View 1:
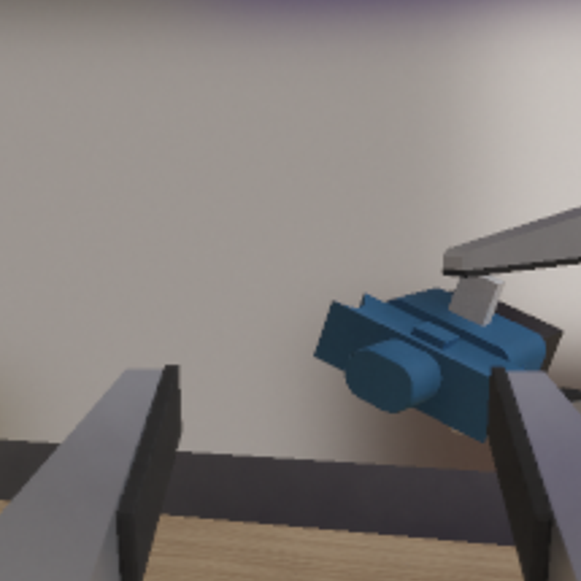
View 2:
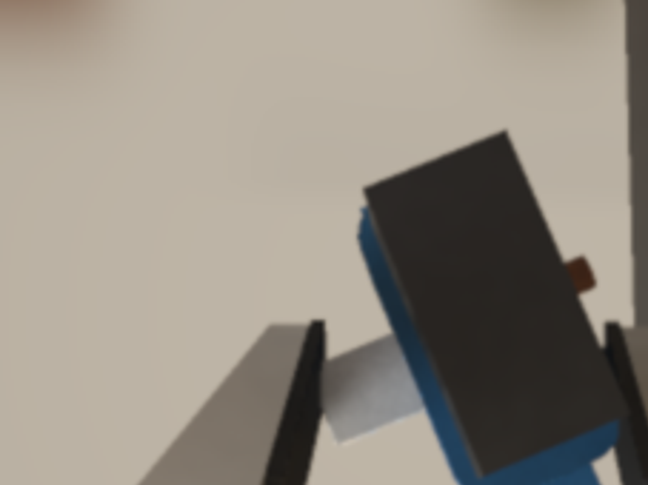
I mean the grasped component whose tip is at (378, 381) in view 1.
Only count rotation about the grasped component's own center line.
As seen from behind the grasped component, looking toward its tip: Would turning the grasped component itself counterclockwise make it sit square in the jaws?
No
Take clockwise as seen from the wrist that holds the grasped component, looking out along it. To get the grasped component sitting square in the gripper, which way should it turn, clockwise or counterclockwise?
Clockwise
